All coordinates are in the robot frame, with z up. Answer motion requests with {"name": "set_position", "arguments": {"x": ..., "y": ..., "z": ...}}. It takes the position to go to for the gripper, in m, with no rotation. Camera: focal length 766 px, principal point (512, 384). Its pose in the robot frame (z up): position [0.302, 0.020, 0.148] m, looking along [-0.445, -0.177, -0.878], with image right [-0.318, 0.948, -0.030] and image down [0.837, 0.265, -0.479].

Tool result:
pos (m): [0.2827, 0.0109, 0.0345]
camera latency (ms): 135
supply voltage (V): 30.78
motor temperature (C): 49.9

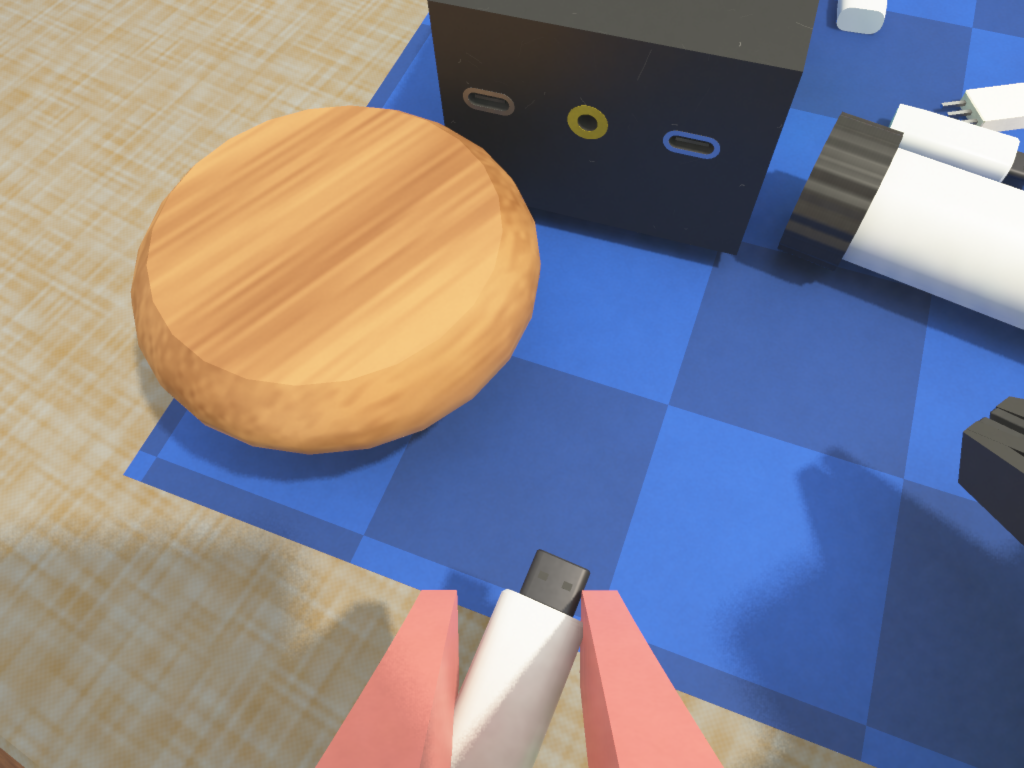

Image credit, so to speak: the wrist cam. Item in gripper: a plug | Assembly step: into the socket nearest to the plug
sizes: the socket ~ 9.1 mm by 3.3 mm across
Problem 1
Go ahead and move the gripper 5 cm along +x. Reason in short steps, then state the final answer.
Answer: Now at [0.2827, 0.0109, 0.0345]
Move by [0.0500, 0.0000, 0.0000]
x: 0.2827 + 0.0500 = 0.3327
y: 0.0109 + 0.0000 = 0.0109
z: 0.0345 + 0.0000 = 0.0345
So: {"name": "set_position", "arguments": {"x": 0.3327, "y": 0.0109, "z": 0.0345}}
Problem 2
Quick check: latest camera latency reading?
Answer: 135 ms
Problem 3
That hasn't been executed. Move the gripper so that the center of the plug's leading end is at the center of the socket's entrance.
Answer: {"name": "set_position", "arguments": {"x": 0.1944, "y": 0.0108, "z": 0.0318}}
